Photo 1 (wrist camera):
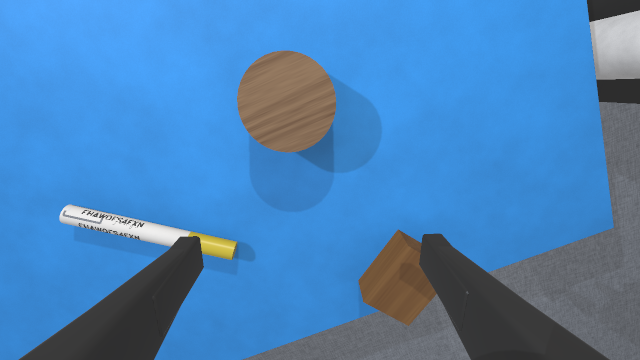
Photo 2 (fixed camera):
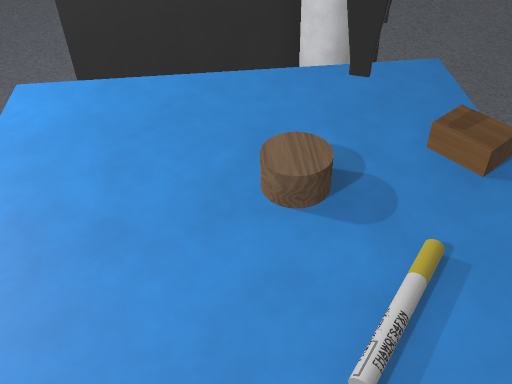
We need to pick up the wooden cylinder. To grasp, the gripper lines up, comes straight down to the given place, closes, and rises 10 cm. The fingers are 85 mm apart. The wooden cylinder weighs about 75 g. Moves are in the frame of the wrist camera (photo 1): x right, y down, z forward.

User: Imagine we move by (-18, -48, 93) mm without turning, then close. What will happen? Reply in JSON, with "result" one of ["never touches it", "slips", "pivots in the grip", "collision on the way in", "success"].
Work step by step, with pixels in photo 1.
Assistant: Open fingertips: (229, 150) and (350, 150)
Their height above the table: 34 mm
Way in: clear.
The fingers overlap it by 3 mm from their tips.
They meet a corner or a slope.
That's too steep for friction to hold.
Answer: {"result": "slips"}
